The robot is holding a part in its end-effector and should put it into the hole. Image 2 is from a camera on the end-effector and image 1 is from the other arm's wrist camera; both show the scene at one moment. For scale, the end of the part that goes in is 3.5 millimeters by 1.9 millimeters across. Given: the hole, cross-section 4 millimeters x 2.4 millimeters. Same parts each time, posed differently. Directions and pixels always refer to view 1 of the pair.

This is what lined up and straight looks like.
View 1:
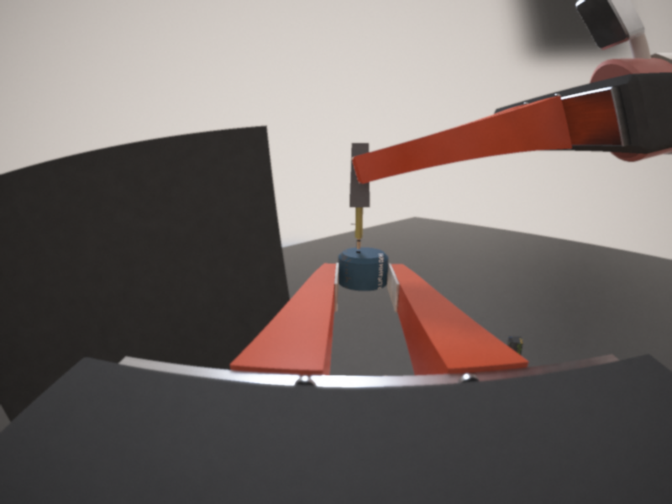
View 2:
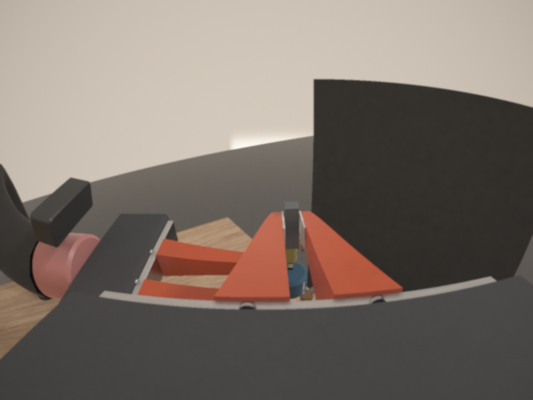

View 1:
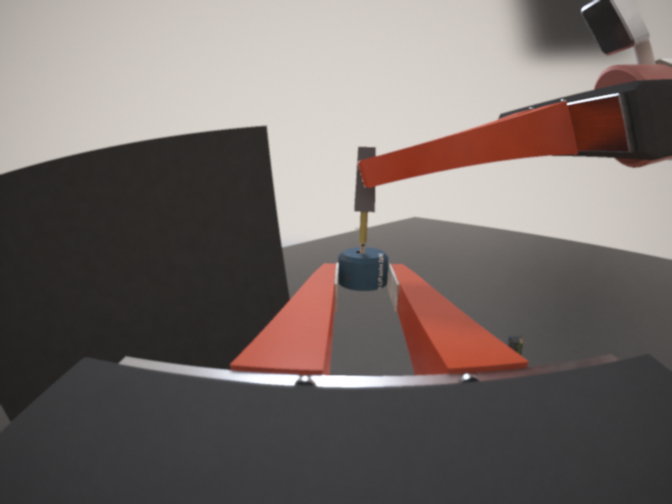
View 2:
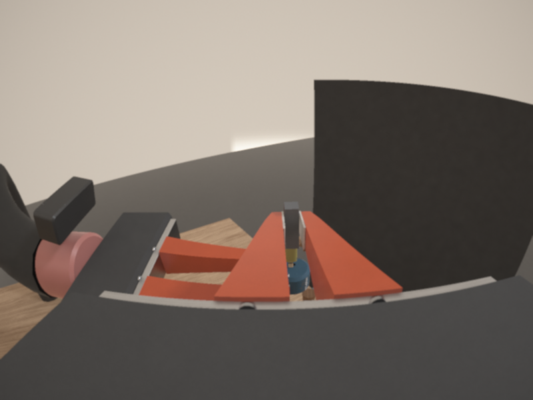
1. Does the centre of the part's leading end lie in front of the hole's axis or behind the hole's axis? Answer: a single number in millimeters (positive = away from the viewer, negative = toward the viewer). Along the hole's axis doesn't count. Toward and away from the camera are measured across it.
-1.6
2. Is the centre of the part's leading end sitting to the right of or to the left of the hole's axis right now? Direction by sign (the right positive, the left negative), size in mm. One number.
2.0
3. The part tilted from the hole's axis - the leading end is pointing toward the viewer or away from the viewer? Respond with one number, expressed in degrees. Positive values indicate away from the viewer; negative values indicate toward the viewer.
0
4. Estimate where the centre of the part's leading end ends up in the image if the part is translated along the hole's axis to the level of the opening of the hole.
(362, 253)
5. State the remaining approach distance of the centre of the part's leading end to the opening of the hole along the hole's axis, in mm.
0.2 mm

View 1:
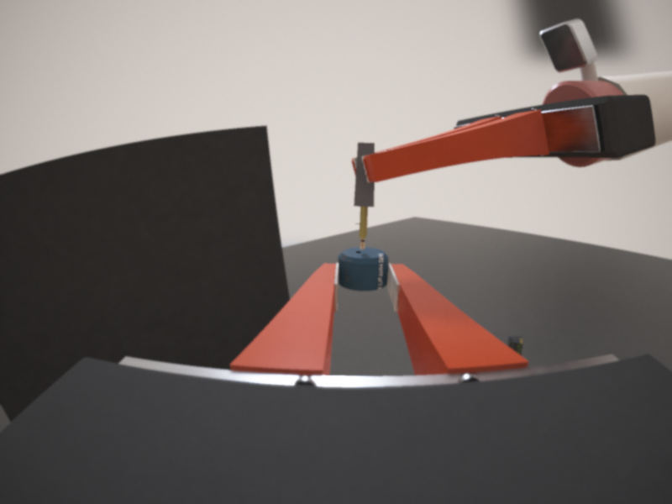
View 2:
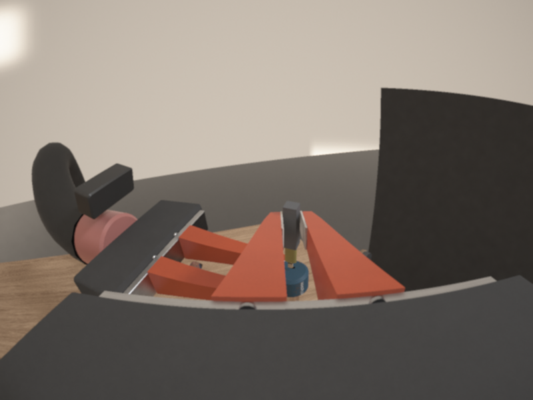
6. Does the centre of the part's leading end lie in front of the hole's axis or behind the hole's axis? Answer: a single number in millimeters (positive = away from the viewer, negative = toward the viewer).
-0.9
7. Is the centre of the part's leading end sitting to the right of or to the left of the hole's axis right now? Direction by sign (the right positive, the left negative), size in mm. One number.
2.0
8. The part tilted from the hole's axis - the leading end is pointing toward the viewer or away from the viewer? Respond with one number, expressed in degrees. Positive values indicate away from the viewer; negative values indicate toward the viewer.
-4
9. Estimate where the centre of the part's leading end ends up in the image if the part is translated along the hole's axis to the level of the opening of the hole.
(362, 252)
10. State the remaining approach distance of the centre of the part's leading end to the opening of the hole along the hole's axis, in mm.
2.2 mm
